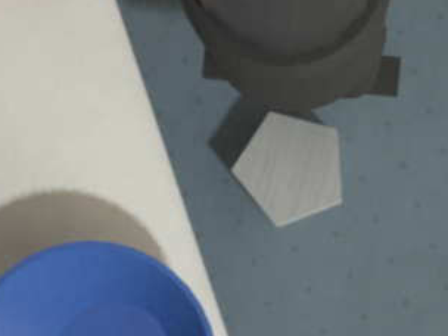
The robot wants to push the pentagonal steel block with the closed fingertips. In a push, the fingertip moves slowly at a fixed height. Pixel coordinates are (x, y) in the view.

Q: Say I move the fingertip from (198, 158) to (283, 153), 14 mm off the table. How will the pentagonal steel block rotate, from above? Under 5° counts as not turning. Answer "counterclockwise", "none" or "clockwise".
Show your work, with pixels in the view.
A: In the view, it goes mostly right.
The center of mass is at (292, 170).
The push's line passes above the center of mass.
Pushing right, above the center of mass, turns it clockwise.
Answer: clockwise
